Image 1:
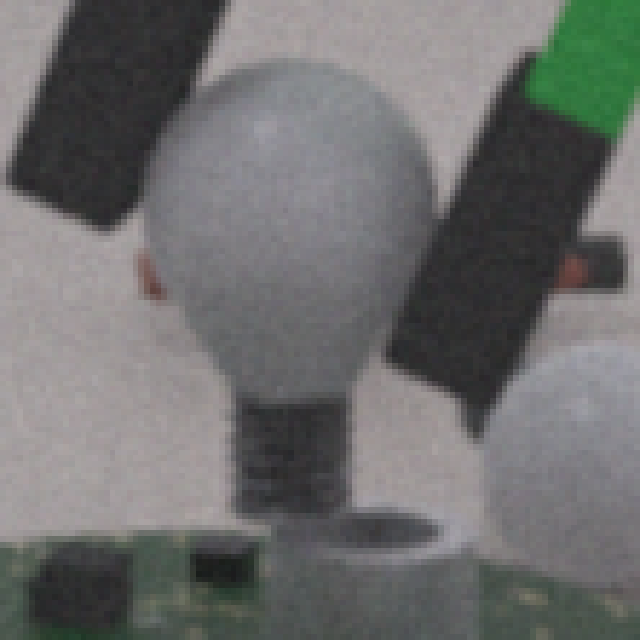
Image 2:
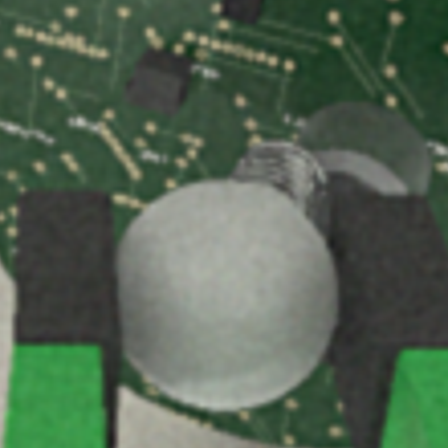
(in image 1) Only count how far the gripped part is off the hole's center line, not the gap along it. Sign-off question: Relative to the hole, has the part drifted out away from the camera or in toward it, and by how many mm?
Out away from the camera, 4.8 mm
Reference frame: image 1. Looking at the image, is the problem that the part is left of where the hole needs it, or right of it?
It's left of it.
